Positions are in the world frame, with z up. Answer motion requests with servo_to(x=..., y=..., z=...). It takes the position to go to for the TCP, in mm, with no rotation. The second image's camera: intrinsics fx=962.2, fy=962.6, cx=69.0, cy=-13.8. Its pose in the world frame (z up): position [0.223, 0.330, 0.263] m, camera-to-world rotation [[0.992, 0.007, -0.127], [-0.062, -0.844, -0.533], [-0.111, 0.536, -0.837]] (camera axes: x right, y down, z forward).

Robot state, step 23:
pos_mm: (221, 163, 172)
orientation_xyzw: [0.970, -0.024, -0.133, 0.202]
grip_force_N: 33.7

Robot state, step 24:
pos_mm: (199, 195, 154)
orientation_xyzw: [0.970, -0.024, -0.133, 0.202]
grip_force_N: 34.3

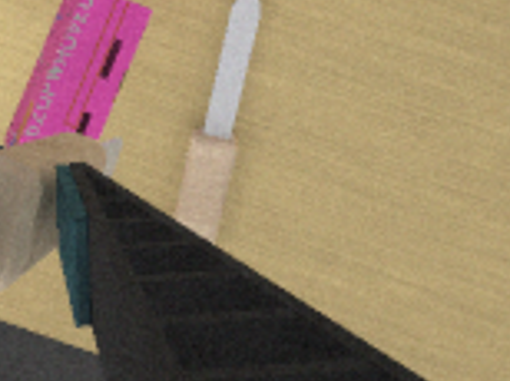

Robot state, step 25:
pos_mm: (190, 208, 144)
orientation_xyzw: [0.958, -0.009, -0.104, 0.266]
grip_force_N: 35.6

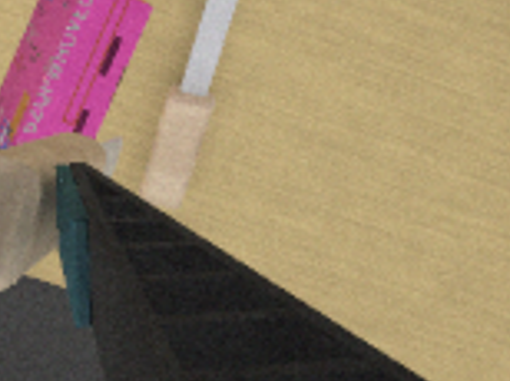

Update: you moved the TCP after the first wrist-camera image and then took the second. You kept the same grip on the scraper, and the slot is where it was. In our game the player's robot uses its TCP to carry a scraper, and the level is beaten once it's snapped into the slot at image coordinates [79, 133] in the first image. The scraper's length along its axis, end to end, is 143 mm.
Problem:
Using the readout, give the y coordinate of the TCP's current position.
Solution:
208

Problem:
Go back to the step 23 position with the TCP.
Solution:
servo_to(x=221, y=163, z=172)
